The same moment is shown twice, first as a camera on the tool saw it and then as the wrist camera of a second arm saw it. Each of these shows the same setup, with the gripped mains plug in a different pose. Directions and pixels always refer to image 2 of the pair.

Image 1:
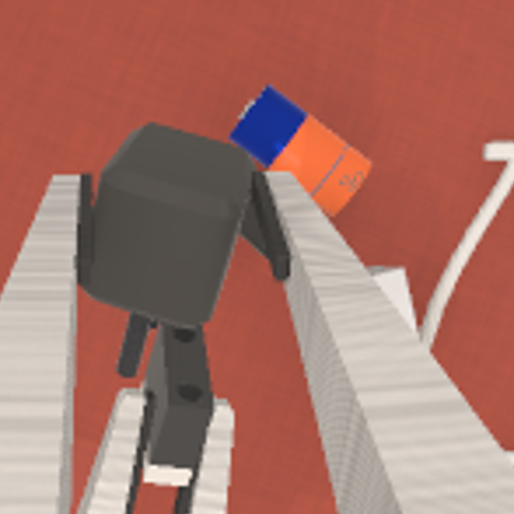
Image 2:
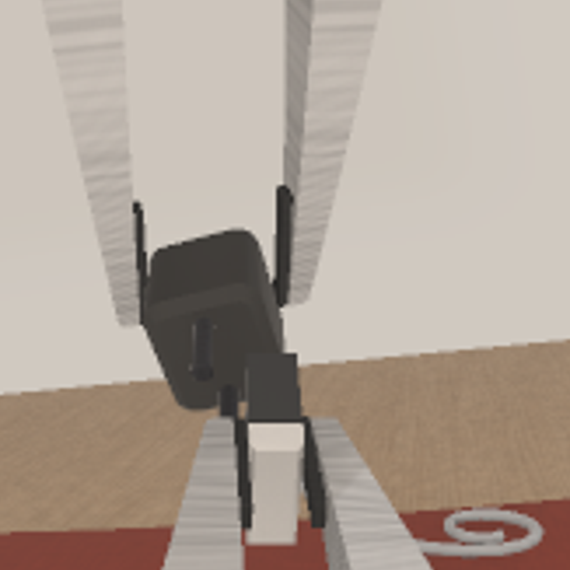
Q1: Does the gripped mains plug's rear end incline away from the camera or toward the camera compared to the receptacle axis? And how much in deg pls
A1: Away, 2.9°

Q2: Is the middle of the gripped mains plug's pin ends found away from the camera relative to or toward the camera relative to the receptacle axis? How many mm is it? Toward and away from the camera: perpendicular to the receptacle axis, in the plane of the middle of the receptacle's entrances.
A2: Away, 1 mm

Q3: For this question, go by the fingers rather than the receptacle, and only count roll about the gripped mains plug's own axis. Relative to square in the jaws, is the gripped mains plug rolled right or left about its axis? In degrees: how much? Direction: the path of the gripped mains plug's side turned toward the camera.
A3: Left, 15.7°

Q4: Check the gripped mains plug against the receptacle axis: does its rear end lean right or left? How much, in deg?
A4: Left, 0.1°

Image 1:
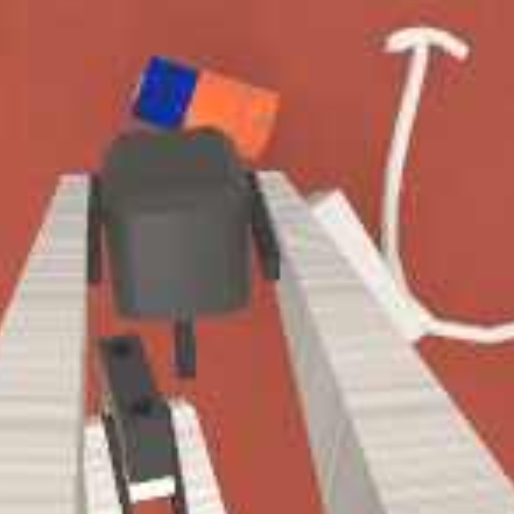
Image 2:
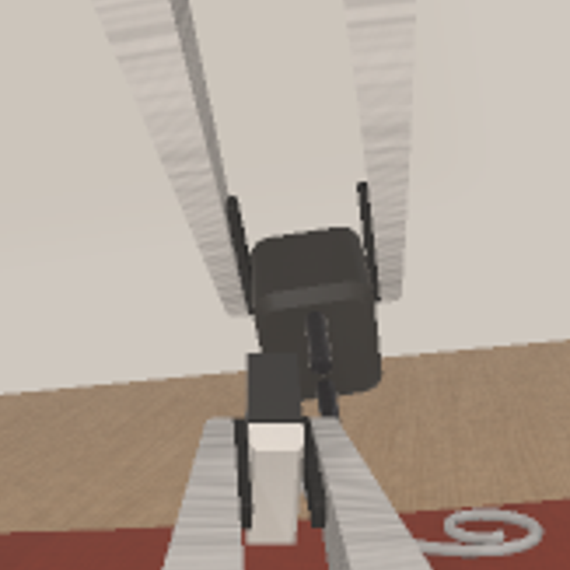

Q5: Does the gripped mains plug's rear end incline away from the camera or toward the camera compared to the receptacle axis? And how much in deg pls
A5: Away, 2.3°

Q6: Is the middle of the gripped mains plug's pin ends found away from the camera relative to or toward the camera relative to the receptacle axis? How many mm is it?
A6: Away, 4 mm

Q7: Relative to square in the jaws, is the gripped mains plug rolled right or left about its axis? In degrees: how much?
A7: Left, 0.1°

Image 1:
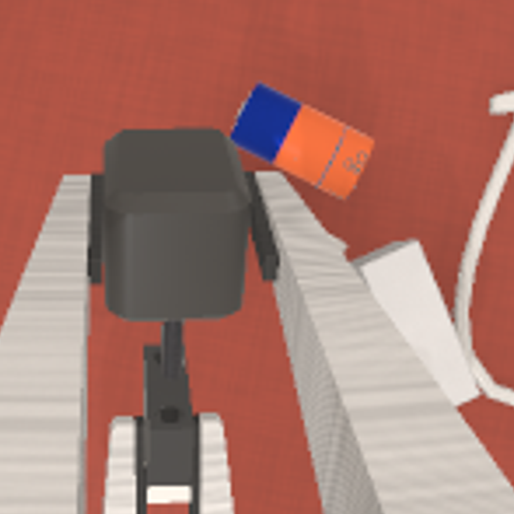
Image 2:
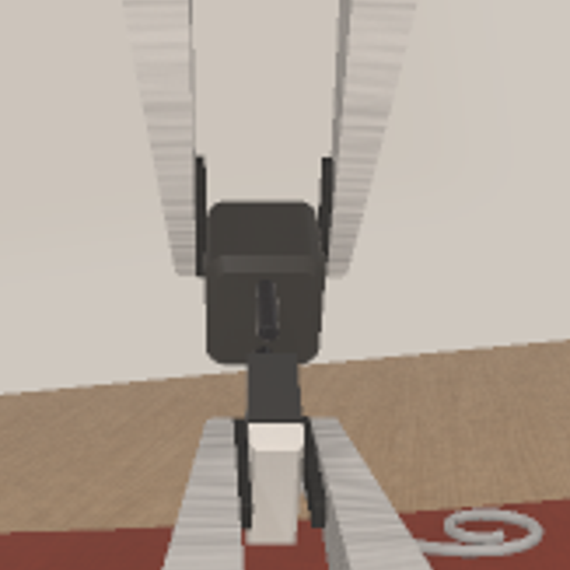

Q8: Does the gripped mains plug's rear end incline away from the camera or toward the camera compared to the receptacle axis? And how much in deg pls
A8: 0.0°

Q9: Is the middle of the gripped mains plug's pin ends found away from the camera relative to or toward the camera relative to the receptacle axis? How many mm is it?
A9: 0 mm

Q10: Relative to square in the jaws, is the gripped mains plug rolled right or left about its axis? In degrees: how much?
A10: 0.0°

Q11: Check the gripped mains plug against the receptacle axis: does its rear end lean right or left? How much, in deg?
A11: 0.0°

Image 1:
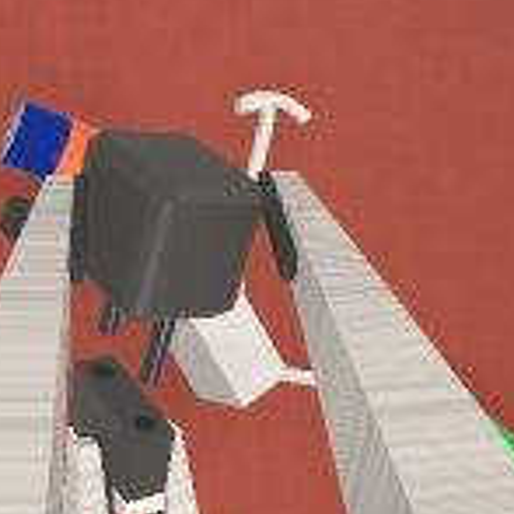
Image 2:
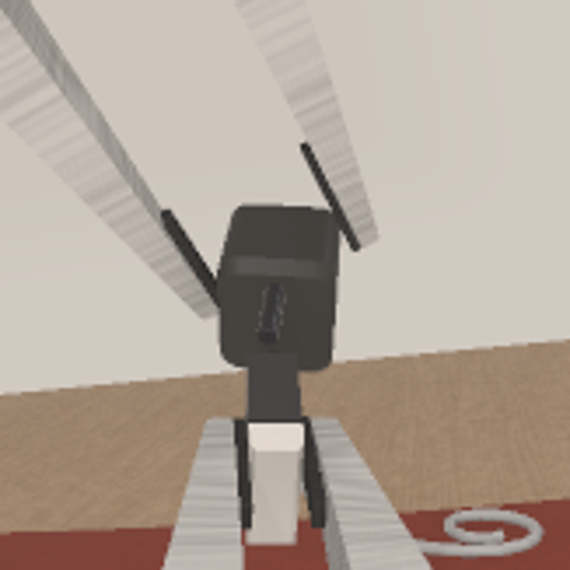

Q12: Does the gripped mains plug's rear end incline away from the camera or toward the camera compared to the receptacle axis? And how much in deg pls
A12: Away, 1.5°

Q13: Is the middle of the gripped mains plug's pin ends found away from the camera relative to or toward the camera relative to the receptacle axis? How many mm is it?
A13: 0 mm

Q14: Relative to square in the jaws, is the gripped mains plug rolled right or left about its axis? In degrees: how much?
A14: Right, 25.7°

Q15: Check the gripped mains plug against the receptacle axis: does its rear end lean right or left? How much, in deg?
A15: Right, 8.0°

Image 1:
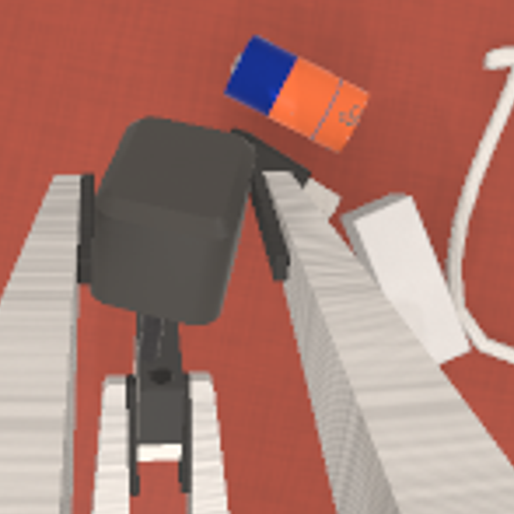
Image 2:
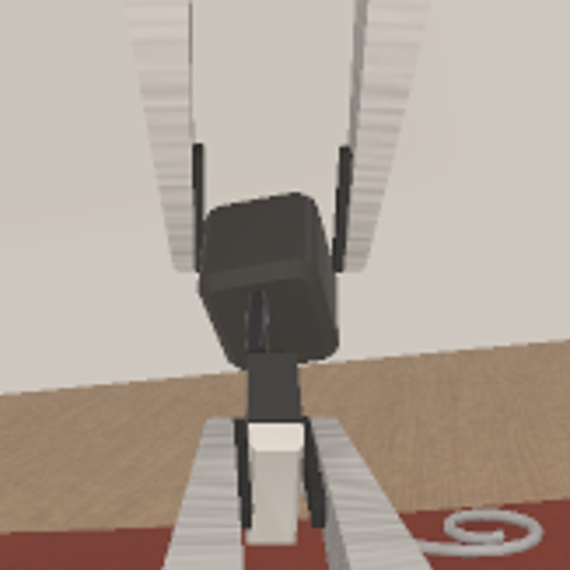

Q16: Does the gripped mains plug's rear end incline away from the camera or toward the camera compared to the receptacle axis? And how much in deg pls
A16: Toward, 6.8°

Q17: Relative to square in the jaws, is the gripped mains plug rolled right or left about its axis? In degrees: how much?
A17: Left, 16.2°

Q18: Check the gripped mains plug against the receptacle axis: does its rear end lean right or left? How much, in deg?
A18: Right, 4.1°
